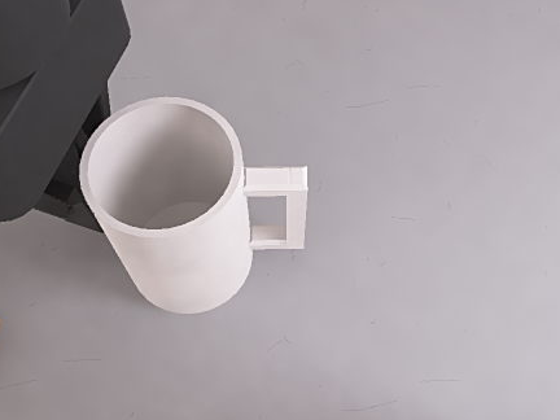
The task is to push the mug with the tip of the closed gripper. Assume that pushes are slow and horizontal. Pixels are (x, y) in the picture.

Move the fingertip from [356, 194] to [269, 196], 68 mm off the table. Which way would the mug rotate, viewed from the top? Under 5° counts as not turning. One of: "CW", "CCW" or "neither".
neither
